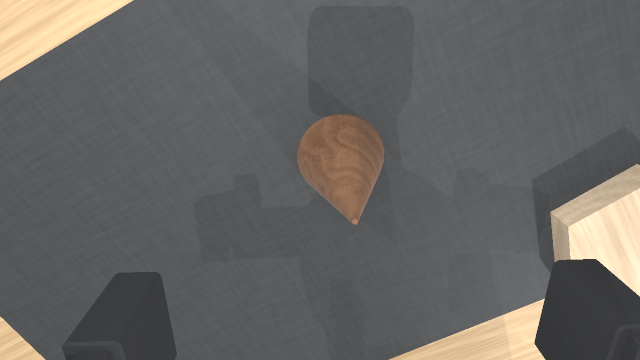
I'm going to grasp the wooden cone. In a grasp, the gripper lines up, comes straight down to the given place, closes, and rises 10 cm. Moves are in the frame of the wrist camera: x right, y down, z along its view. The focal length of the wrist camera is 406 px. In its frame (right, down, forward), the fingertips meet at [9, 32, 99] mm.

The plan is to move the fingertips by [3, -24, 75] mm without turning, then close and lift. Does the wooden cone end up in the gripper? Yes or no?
Yes

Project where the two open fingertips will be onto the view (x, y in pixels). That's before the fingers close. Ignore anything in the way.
[242, 201] and [455, 196]

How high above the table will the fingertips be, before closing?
55 mm
